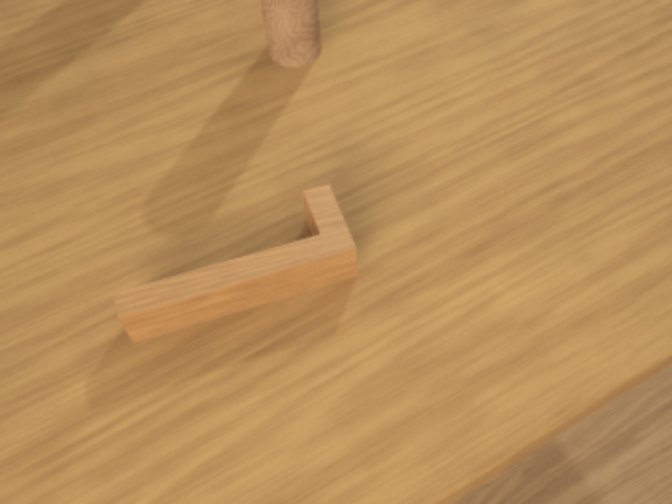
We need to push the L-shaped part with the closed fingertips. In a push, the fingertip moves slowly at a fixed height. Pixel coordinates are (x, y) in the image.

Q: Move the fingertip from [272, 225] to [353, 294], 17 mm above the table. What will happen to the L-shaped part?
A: It slides, and turns clockwise by about 35° (seen from above).
